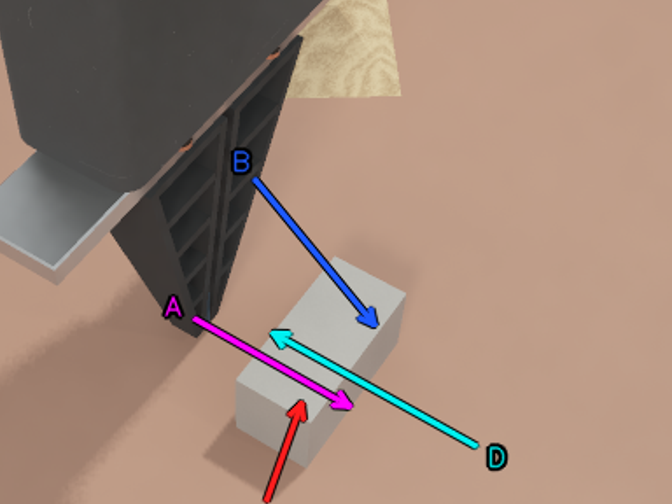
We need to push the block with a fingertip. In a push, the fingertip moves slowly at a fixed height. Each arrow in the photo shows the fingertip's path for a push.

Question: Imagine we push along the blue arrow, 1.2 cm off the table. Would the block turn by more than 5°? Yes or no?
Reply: Yes
